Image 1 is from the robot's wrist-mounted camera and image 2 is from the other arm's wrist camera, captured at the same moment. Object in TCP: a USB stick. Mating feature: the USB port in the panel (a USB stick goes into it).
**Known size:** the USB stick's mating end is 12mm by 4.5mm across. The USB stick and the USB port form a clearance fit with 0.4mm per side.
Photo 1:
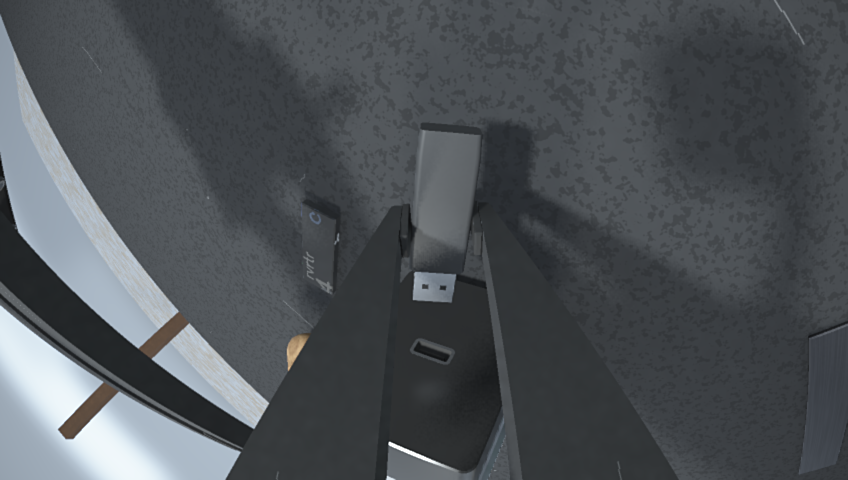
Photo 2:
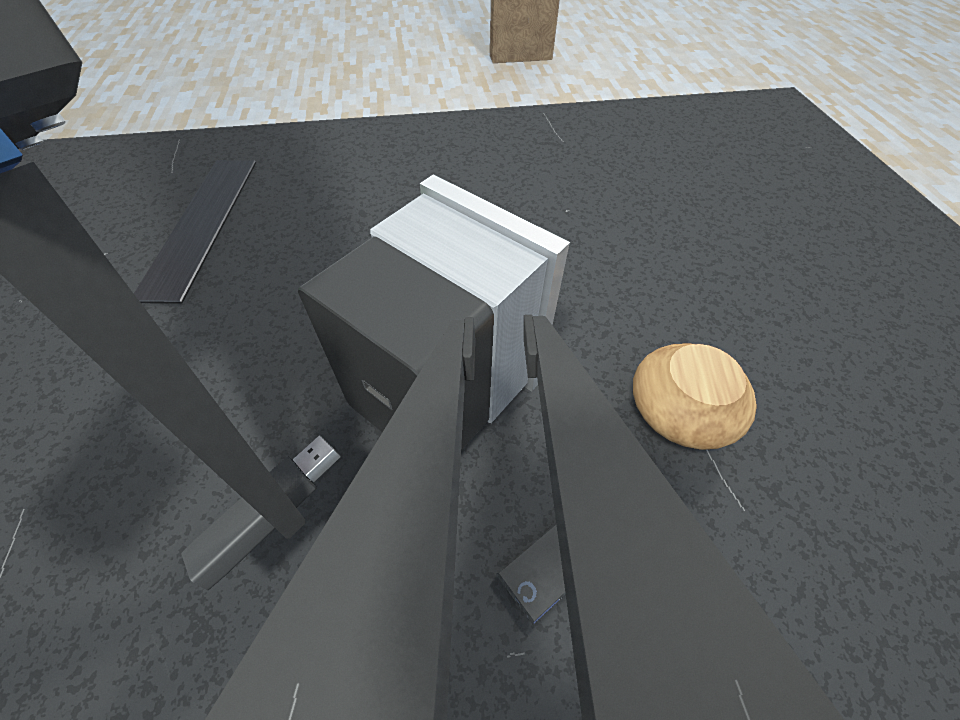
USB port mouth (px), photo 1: (432, 351)
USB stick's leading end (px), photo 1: (432, 297)
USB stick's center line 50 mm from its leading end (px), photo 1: (449, 139)
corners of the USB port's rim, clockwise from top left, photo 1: (419, 340), (452, 351), (446, 362), (412, 350)
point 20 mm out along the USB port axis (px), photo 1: (432, 311)
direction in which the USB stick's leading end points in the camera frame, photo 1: [-0.08, 0.85, 0.52]
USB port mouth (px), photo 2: (377, 394)
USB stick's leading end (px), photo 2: (330, 445)
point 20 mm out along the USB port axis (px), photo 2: (334, 433)
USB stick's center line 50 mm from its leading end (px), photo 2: (203, 563)
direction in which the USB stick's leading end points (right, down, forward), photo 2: [0.67, -0.66, 0.35]
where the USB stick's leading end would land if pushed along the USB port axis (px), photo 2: (380, 399)
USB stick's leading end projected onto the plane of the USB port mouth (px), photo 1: (432, 345)
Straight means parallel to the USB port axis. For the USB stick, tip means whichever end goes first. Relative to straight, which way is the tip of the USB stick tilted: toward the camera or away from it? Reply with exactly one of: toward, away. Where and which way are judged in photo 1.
toward
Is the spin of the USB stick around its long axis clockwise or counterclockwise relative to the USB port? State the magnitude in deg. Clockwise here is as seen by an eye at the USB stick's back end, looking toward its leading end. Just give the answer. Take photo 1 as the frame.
counterclockwise, 24°
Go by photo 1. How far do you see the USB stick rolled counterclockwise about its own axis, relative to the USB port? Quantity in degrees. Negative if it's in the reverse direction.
24
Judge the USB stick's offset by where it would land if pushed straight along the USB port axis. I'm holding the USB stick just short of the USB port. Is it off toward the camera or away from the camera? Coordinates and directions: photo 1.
It's off away from the camera.
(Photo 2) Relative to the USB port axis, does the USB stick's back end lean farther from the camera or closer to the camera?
farther
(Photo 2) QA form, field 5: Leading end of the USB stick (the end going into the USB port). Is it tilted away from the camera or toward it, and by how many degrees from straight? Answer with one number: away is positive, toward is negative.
-7°
